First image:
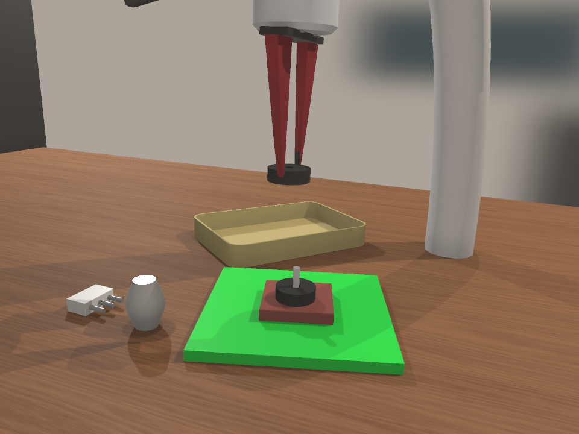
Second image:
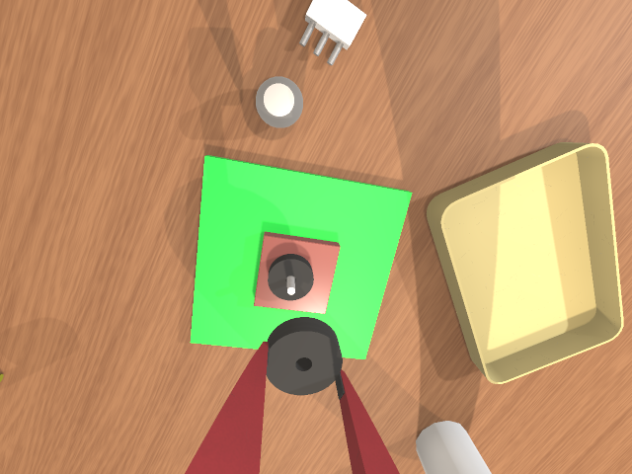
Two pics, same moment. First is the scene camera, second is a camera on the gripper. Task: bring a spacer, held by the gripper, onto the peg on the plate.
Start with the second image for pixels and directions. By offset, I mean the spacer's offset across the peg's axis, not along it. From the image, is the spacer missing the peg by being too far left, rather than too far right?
No
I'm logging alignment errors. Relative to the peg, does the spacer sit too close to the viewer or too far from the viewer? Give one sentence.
It sits too close to the viewer.
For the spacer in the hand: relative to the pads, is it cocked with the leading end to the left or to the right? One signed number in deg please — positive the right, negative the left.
0
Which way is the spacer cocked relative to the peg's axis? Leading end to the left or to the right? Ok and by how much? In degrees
0°
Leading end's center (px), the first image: [288, 180]
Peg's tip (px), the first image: [296, 267]
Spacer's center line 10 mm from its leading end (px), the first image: [289, 169]
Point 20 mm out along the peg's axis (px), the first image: [297, 247]
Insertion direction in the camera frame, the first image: [-0.04, 0.96, 0.28]
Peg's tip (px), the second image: [291, 291]
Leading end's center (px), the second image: [302, 348]
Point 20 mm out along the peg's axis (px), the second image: [291, 304]
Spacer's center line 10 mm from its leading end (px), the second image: [303, 361]
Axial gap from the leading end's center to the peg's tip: 81 mm
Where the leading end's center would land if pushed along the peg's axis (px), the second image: [297, 279]
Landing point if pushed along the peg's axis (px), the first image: [285, 265]
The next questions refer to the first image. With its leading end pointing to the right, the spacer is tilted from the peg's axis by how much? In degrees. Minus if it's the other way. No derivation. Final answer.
0
